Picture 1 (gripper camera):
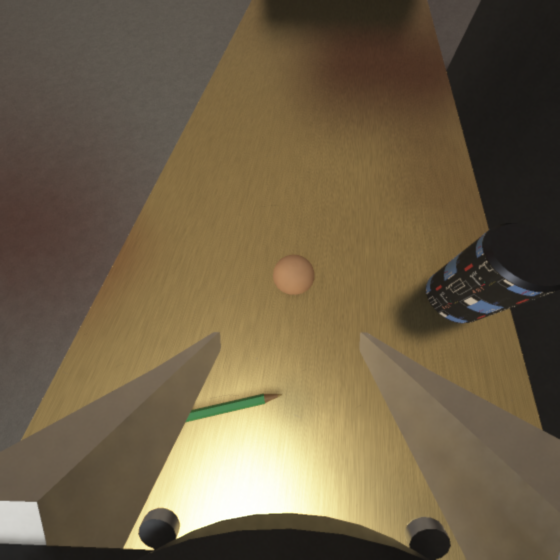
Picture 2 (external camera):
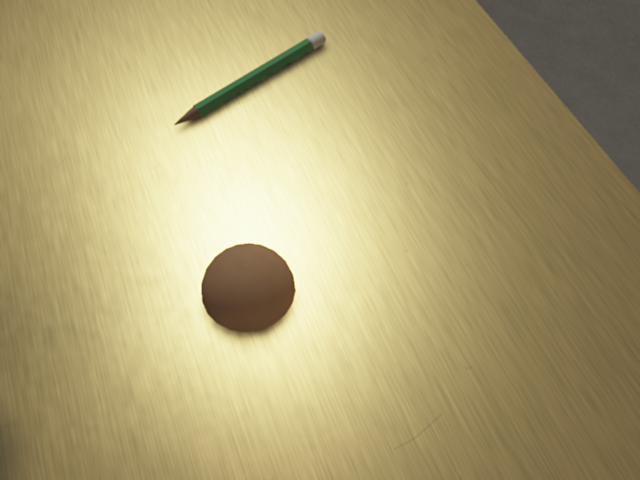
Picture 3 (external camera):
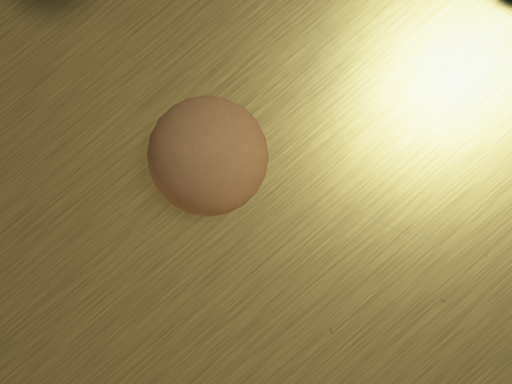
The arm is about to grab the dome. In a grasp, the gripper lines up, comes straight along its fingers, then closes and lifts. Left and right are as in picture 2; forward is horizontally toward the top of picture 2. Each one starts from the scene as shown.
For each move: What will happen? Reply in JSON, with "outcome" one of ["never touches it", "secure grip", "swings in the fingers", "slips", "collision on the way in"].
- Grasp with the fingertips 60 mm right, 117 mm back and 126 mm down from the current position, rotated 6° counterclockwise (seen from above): {"outcome": "never touches it"}
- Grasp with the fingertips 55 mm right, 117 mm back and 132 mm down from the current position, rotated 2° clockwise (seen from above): {"outcome": "slips"}
